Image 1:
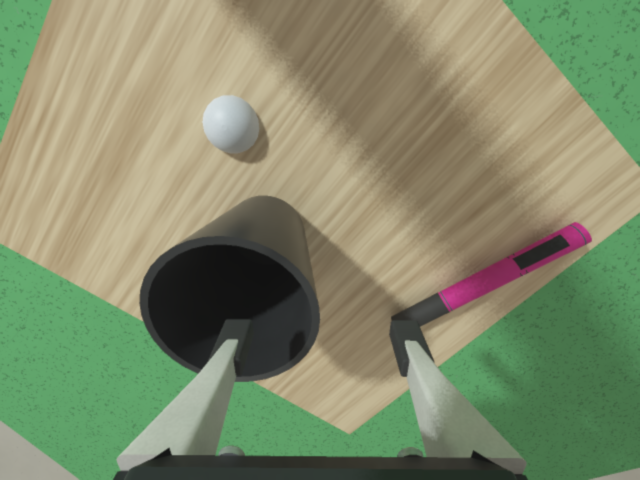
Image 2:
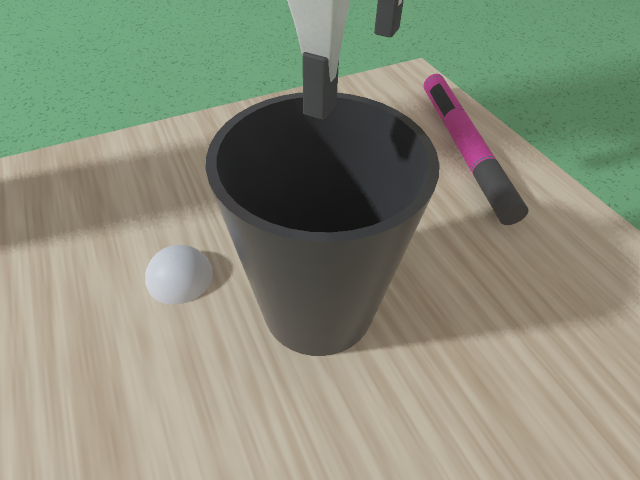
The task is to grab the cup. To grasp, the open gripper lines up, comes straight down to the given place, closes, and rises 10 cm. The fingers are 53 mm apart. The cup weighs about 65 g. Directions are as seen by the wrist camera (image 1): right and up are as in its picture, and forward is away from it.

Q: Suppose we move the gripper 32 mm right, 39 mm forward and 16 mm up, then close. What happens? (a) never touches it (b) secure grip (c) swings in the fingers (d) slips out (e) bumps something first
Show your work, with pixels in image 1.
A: Open fingertips: (331, 275) and (434, 275)
Their height above the table: 62 mm
Way in: a finger hits the cup at (310, 305).
Answer: e

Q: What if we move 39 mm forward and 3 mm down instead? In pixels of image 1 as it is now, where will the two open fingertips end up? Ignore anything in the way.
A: (269, 311) and (372, 312)

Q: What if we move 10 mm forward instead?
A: (258, 320) and (384, 321)
